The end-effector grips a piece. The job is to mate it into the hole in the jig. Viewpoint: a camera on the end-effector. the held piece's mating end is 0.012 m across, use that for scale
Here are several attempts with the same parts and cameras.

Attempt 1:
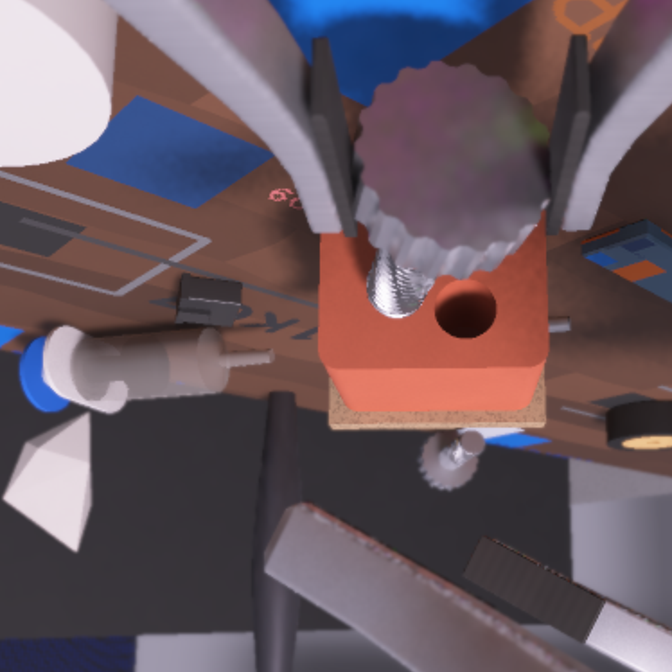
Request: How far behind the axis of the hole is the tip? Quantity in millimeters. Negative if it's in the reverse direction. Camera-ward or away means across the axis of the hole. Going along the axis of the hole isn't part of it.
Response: 4.0
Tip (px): (394, 290)

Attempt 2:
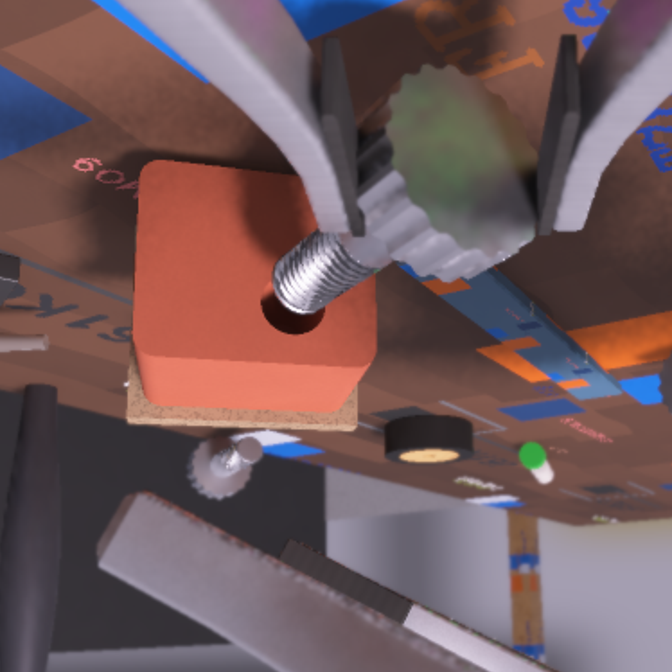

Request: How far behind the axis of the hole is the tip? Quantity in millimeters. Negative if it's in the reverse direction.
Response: 1.6

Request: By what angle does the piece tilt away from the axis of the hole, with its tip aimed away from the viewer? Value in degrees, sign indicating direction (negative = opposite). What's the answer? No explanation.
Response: -7.1
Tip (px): (298, 284)

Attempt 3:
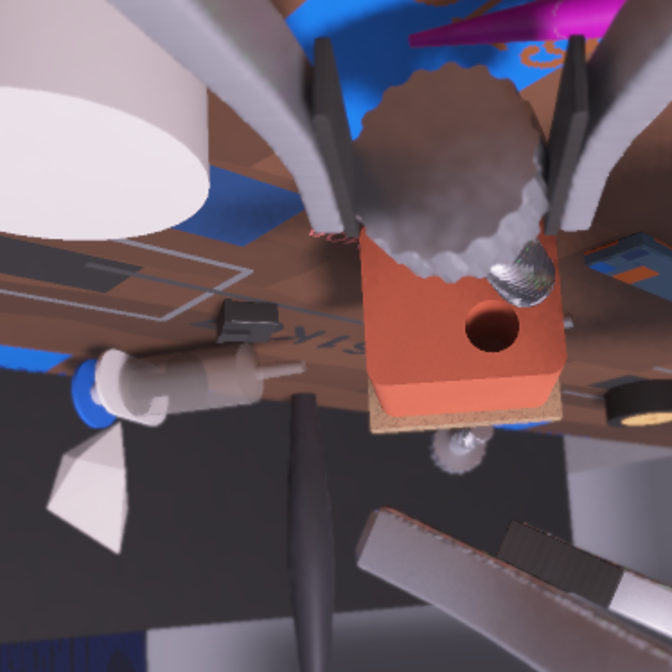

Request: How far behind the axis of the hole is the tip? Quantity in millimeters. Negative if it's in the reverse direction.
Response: 1.6

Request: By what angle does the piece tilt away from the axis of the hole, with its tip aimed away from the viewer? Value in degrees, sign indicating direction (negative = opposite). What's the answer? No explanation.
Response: 4.4
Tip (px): (526, 279)

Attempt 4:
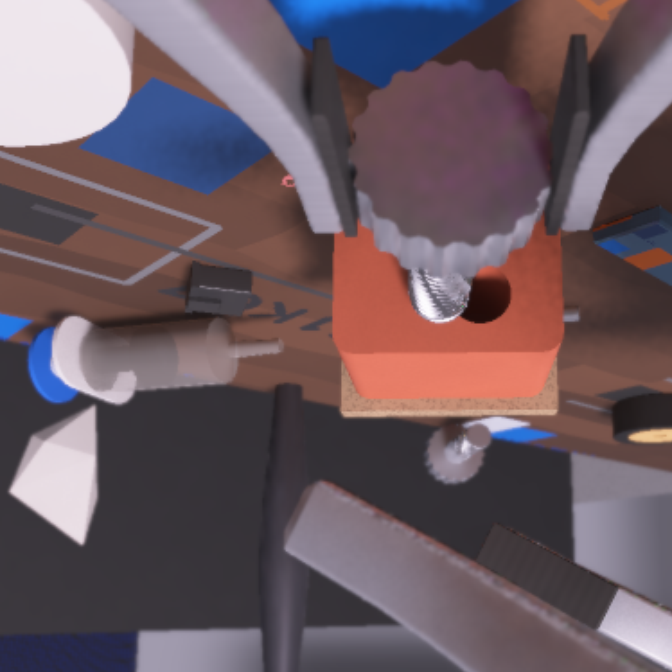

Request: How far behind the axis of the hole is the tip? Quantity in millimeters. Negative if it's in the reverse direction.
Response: -0.7

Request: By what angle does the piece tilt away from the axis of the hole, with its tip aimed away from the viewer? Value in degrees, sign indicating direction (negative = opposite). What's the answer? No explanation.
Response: -1.6
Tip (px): (438, 295)

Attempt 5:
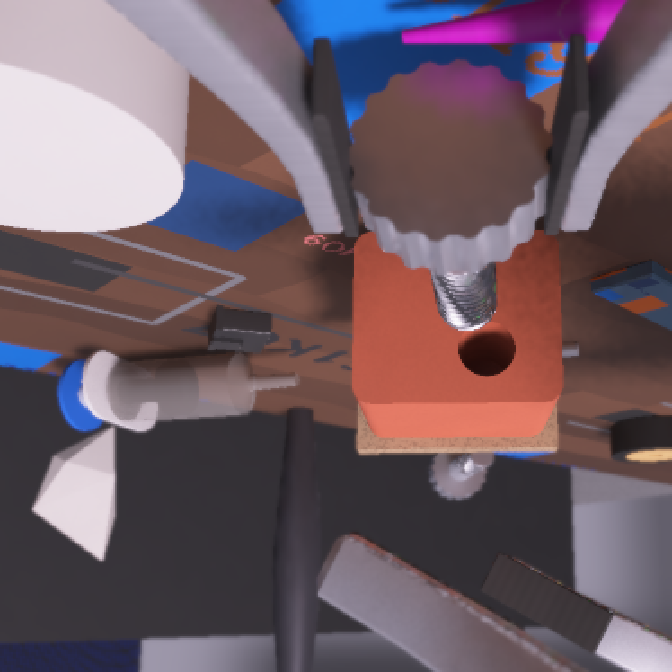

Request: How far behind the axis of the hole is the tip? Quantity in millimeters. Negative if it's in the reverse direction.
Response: 3.0

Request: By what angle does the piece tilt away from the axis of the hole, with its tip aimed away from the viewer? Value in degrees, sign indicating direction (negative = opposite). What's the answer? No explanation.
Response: -4.0
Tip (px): (467, 304)

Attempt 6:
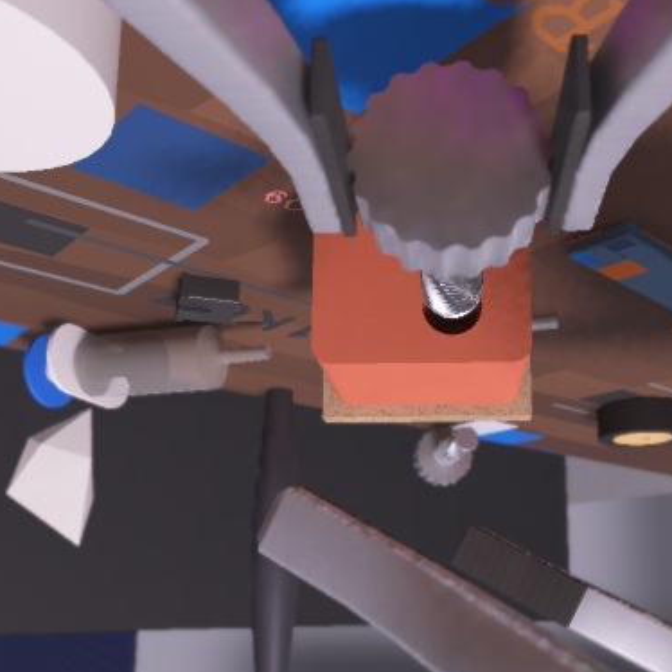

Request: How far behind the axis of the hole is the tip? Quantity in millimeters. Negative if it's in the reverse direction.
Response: 0.0

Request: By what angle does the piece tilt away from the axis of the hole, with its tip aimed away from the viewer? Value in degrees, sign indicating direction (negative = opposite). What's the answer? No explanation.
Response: 0.0
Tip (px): (452, 290)

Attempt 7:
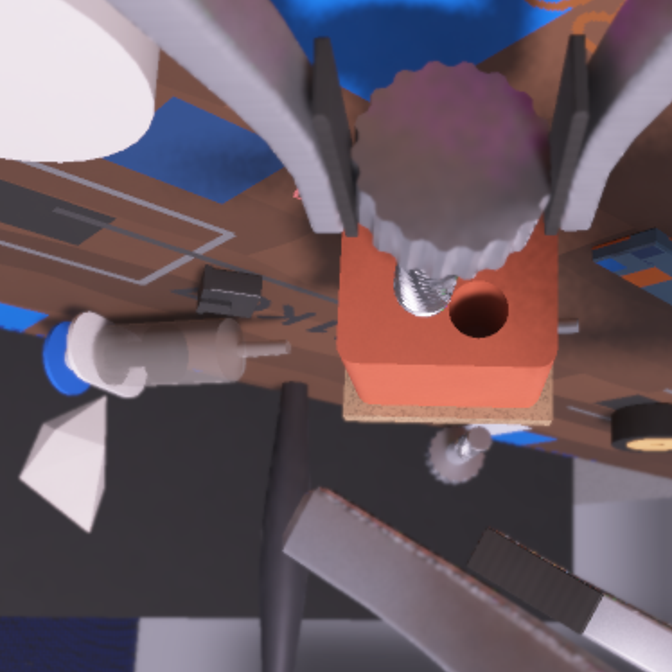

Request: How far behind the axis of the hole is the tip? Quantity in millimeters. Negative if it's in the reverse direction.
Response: 1.2

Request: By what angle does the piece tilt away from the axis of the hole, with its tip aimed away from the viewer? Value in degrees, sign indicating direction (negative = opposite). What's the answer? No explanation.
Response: 0.1
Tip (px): (422, 289)
